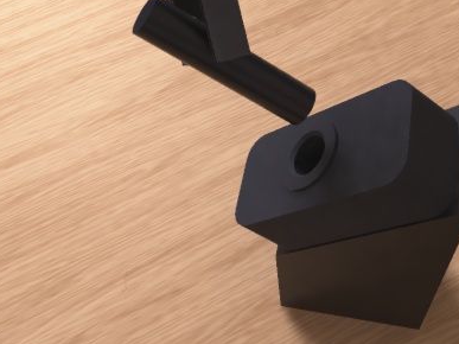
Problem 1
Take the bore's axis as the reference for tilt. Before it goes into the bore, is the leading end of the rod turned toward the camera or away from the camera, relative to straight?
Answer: toward
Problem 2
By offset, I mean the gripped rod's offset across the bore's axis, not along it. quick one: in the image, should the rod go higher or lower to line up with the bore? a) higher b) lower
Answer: b
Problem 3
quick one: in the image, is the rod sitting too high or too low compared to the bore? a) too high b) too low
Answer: a
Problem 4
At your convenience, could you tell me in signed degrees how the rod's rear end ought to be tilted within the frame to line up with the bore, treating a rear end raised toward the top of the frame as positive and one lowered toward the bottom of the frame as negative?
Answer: +3°
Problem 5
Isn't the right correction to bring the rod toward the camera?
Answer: No
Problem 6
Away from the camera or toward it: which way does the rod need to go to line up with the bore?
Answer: away
